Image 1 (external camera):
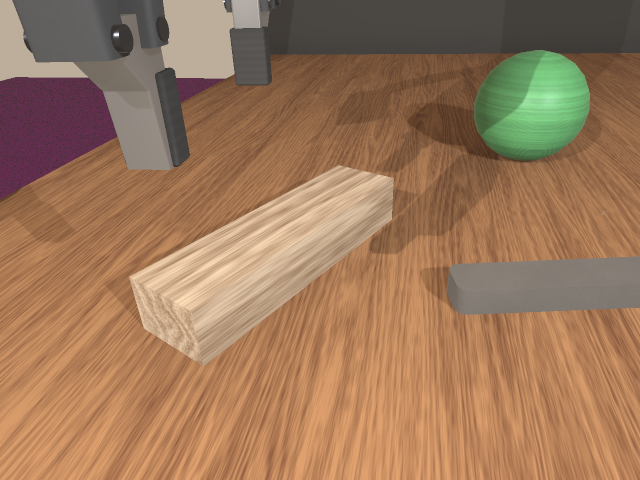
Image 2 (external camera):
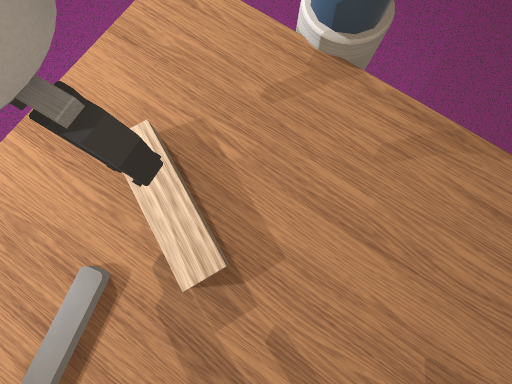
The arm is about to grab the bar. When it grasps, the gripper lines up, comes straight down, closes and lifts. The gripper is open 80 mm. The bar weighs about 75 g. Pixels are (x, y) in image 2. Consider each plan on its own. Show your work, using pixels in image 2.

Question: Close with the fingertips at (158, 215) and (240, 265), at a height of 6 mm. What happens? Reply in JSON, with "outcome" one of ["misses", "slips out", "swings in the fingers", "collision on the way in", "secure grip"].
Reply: Way in: a finger hits the bar at (154, 205).
Answer: {"outcome": "collision on the way in"}

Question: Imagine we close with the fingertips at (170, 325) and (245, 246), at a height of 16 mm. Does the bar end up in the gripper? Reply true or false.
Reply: Way in: clear.
The fingers overlap it by 9 mm from their tips.
They only catch its edge, so the first finger pushes it aside.
Answer: false

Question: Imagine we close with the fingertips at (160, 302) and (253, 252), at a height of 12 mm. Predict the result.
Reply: Way in: clear.
The fingers overlap it by 14 mm from their tips.
Width at the pads: 36 mm
Once gripped, the pads press on it head-on.
Weight: about 75 g
Center of mass: (168, 202), 67 mm horizontally from the middle of where it's gripped
The pads can hold that.
Answer: It's held firmly, and lifts cleanly.
